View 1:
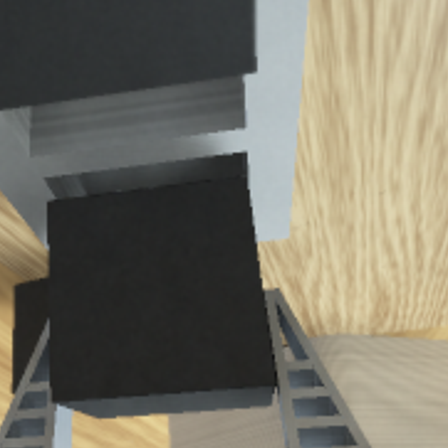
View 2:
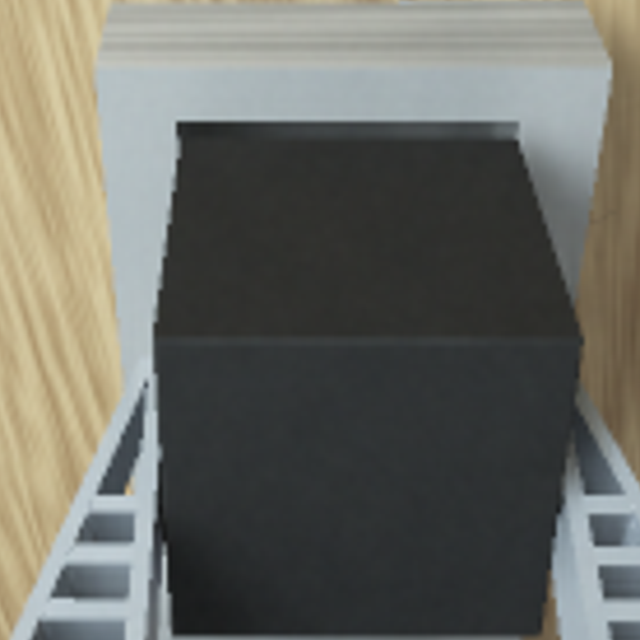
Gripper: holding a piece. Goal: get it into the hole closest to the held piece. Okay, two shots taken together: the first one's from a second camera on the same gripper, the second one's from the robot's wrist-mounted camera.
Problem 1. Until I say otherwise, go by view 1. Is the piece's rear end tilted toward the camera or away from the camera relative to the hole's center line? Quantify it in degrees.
away, 3 degrees
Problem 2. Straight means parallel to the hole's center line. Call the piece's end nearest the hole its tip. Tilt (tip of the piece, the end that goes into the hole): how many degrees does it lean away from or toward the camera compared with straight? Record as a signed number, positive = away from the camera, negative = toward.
-3°
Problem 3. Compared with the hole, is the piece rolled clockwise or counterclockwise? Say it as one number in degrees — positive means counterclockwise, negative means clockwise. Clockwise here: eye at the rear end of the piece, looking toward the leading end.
0
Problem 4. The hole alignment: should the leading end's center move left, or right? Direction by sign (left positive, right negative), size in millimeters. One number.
0.0
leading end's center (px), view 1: (158, 221)
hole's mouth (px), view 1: (157, 207)
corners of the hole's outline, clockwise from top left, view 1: (42, 177), (247, 151), (251, 231), (88, 249)
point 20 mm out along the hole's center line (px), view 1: (165, 310)
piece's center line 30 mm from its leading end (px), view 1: (172, 387)
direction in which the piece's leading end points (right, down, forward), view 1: [-0.05, -0.93, 0.37]
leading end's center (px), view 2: (344, 275)
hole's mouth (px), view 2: (343, 259)
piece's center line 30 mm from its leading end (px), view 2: (359, 478)
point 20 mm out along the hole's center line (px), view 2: (351, 389)
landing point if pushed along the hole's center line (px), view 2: (343, 258)
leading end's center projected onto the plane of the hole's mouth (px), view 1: (157, 207)
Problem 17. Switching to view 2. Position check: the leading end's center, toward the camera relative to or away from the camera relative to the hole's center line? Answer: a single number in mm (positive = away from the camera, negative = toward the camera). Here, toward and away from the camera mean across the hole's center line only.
0.0
